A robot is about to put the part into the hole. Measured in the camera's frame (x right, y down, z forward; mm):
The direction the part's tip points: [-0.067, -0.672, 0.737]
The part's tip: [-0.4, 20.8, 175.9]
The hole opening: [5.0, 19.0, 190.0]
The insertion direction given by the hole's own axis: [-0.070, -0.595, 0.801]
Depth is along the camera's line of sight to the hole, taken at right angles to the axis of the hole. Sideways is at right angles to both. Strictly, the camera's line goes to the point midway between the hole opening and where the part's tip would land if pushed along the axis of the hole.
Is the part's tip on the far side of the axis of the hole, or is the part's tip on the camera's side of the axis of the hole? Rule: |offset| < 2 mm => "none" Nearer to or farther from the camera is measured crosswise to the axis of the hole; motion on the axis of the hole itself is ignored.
Camera's side
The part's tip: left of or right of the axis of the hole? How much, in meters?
0.006 m left
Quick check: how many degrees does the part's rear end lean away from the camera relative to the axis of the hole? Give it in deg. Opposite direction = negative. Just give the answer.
+6
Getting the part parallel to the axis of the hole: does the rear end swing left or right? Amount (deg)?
1° right
